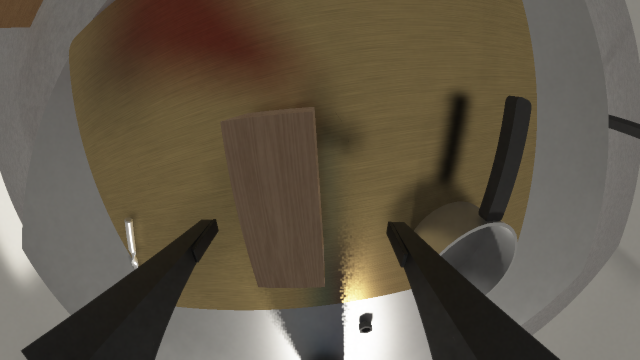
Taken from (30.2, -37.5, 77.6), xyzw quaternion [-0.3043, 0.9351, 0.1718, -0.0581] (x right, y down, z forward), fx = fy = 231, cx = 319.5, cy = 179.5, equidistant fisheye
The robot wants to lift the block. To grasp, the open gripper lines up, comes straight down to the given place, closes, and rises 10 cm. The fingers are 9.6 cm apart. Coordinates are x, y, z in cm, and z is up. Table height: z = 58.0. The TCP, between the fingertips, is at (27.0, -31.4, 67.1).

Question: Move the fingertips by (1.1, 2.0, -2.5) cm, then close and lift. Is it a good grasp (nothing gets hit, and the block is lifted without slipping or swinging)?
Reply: No.

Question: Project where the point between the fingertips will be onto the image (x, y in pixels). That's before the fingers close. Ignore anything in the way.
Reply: (272, 219)

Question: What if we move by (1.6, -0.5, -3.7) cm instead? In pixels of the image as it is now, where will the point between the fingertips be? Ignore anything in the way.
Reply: (288, 180)

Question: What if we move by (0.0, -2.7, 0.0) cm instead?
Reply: (330, 190)
